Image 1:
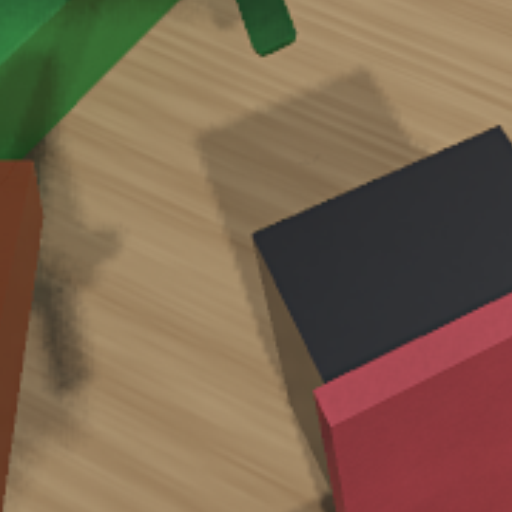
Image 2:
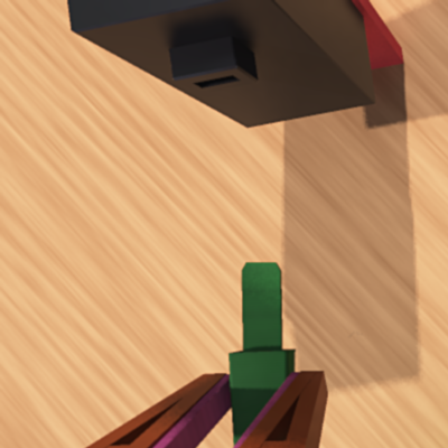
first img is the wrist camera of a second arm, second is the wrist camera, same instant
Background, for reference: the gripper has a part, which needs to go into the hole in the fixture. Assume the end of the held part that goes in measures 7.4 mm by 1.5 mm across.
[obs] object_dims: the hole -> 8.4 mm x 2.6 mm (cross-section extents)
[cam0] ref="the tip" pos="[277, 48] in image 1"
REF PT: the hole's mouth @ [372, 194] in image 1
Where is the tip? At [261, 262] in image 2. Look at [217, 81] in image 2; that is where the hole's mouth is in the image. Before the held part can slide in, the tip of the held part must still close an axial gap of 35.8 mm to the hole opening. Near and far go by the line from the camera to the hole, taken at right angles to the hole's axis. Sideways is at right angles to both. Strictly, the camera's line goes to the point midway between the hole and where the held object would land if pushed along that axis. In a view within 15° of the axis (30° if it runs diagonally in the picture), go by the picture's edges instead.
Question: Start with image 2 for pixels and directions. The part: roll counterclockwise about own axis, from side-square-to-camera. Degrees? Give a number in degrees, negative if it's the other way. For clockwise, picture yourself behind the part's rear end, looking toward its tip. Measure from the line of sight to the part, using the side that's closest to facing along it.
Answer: 14.5
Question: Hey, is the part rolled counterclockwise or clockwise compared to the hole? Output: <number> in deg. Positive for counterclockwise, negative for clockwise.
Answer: -16.6
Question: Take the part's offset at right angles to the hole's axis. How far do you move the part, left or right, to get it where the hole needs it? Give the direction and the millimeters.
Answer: 3.6 mm left
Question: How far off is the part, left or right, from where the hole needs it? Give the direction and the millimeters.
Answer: 3.6 mm right
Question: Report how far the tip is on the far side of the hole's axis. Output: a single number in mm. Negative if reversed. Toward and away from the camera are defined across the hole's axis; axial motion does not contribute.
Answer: 5.3
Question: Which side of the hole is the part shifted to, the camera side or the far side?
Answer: The far side, 5.3 mm.
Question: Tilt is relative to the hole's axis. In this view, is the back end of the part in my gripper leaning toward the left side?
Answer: Yes
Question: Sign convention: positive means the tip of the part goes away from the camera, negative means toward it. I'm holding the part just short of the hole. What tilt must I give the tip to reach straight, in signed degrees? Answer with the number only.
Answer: 4.1
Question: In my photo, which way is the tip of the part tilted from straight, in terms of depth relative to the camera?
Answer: Toward the camera
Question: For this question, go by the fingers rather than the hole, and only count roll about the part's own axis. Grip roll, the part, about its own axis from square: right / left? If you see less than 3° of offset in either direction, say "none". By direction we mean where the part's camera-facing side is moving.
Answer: Right
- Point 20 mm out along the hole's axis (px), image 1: [315, 93]
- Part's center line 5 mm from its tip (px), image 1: [269, 25]
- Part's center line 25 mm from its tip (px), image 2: [263, 382]
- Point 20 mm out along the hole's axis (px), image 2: [230, 180]
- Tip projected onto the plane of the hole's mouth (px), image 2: [238, 94]
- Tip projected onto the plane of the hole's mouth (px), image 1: [373, 218]
